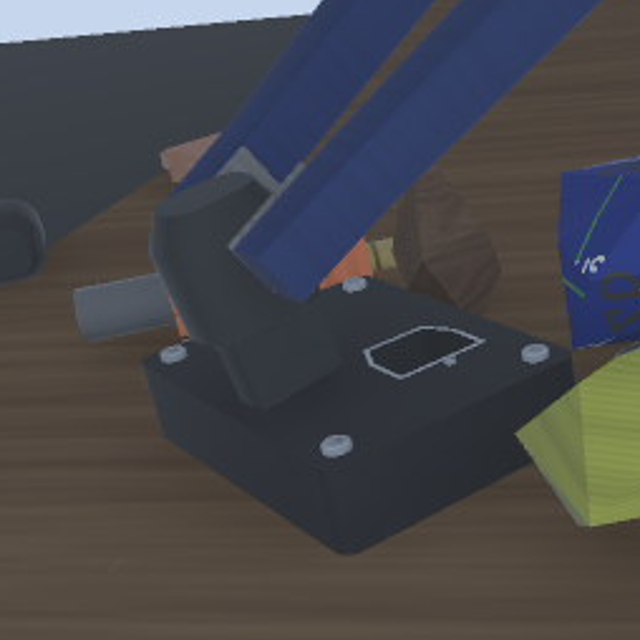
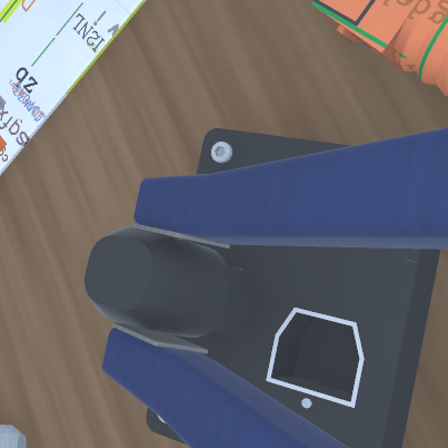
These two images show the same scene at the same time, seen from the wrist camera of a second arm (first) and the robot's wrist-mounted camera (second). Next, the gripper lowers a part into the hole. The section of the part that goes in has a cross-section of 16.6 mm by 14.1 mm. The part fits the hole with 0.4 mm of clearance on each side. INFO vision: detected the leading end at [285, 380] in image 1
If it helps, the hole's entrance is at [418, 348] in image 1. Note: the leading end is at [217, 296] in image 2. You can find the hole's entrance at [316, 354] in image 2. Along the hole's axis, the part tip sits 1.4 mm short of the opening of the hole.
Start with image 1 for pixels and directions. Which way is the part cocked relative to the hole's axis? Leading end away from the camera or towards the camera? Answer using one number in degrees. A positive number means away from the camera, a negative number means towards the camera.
1

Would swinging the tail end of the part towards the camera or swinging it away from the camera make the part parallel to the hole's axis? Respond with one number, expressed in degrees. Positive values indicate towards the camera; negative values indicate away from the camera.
-1

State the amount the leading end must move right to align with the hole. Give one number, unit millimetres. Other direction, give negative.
24.1

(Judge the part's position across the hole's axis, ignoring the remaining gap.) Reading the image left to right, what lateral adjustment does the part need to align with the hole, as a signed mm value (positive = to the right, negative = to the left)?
+24.1 mm

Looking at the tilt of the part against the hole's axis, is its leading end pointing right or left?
right

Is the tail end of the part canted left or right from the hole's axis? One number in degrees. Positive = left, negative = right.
9

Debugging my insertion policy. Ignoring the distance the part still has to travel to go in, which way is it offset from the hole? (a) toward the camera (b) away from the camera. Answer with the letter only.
a

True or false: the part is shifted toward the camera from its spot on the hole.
True
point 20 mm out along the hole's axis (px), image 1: [397, 245]
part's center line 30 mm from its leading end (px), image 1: [217, 226]
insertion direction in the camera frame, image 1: [0.12, 0.89, 0.45]
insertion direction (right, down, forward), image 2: [0.58, 0.16, 0.80]
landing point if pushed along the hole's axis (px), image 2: [220, 297]
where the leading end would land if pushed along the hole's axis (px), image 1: [287, 387]
